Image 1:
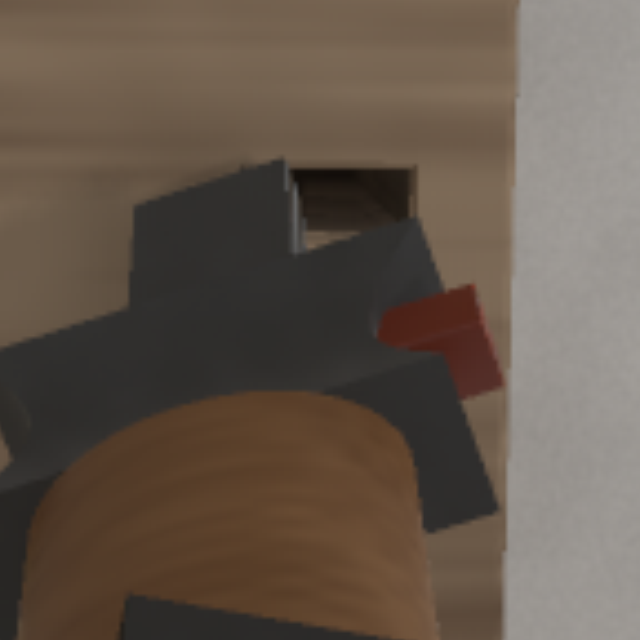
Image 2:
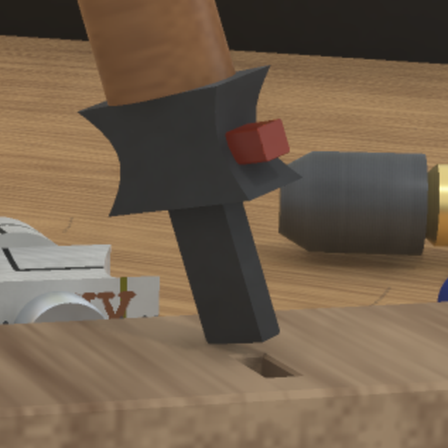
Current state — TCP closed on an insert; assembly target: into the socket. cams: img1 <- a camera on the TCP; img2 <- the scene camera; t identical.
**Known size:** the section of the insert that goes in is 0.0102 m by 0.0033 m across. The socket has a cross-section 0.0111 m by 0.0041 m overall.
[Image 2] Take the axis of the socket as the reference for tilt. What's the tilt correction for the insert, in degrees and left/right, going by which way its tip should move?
18° left

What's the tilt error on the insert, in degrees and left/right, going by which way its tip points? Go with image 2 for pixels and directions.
18° right

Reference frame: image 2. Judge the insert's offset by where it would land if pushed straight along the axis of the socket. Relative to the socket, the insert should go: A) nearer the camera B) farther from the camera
A

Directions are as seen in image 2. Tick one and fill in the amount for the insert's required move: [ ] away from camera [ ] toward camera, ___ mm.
Toward camera, 7.0 mm

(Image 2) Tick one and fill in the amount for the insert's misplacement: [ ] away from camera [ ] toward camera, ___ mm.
Away from camera, 7.0 mm

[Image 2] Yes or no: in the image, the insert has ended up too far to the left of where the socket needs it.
Yes

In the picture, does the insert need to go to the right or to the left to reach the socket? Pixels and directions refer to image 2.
It needs to go to the right.

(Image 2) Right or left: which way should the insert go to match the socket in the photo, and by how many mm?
Right, 2.8 mm
